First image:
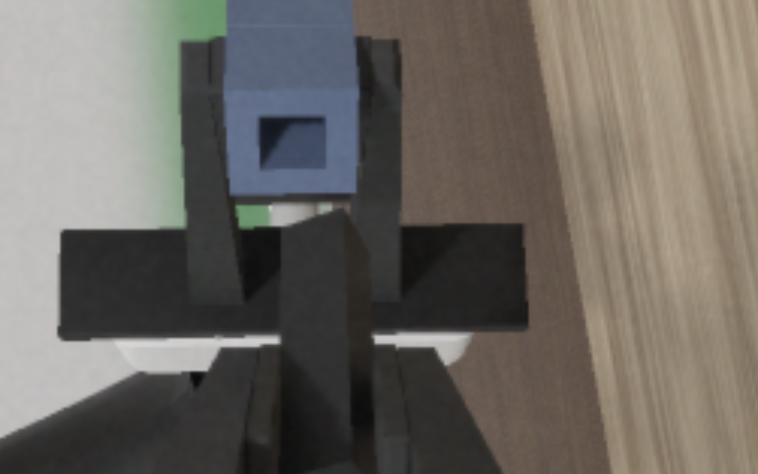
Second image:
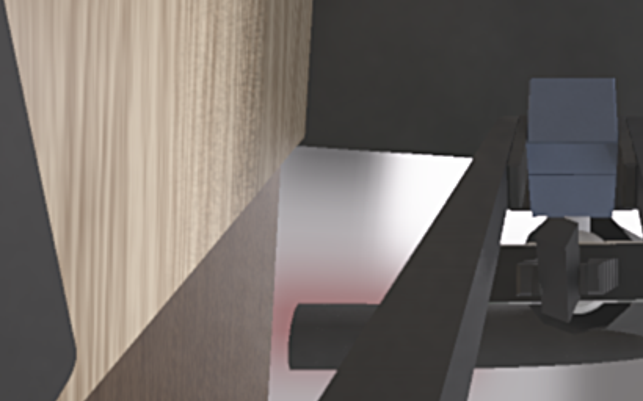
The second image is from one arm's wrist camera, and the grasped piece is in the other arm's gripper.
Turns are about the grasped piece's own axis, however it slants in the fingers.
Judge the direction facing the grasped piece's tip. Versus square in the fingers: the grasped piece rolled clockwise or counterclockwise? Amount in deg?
clockwise, 23 degrees
